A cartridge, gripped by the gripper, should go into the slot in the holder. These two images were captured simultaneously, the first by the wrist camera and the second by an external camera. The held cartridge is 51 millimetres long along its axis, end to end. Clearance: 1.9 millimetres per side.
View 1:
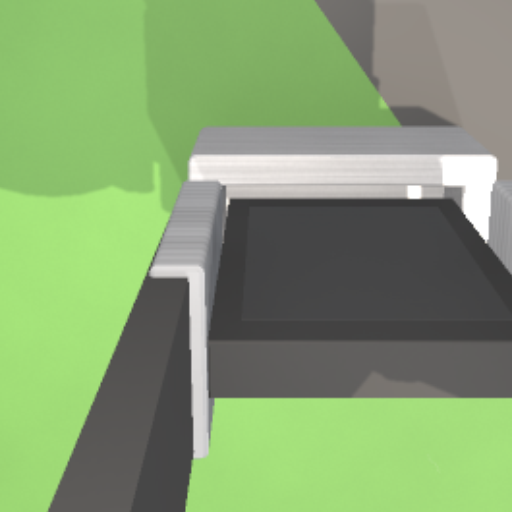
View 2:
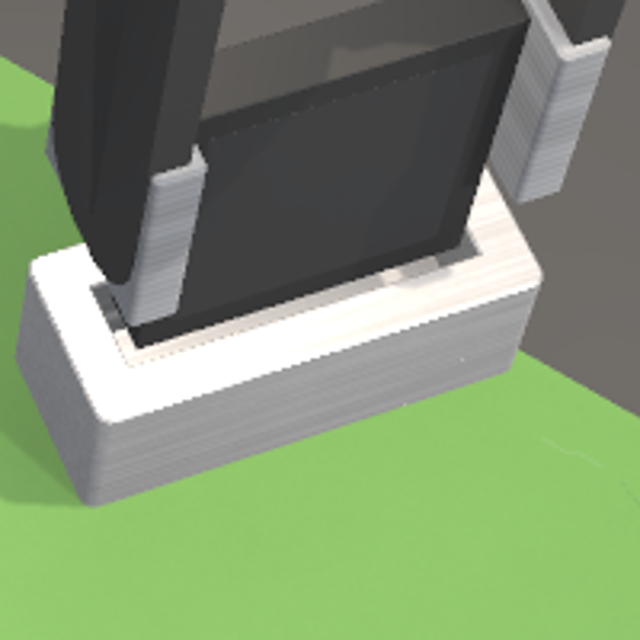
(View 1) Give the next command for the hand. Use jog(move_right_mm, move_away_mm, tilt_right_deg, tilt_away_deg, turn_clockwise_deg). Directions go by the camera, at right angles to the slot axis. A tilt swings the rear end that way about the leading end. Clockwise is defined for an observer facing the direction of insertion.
jog(0.4, -0.3, 0, 0, 0)

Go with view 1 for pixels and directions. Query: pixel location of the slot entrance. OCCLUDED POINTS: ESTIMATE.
(341, 214)

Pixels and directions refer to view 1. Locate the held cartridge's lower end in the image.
(340, 216)

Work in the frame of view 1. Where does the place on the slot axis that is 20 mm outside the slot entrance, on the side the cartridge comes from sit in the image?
(354, 258)

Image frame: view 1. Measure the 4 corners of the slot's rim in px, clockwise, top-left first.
(221, 186), (463, 186), (459, 242), (222, 242)

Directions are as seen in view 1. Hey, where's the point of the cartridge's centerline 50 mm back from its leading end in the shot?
(382, 365)

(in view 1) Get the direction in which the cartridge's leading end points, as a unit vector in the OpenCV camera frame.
[0.00, -0.23, 0.97]

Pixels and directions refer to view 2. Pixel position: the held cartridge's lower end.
(286, 272)

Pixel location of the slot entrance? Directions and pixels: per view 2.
(287, 270)

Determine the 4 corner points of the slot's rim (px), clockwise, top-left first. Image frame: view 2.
(92, 287), (439, 177), (479, 253), (129, 365)

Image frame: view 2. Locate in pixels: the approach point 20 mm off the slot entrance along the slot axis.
(308, 185)

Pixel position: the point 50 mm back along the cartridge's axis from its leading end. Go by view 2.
(342, 48)

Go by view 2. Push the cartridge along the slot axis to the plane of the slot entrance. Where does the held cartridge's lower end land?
(286, 273)

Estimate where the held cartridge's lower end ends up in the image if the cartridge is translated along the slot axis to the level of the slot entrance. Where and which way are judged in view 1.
(340, 216)
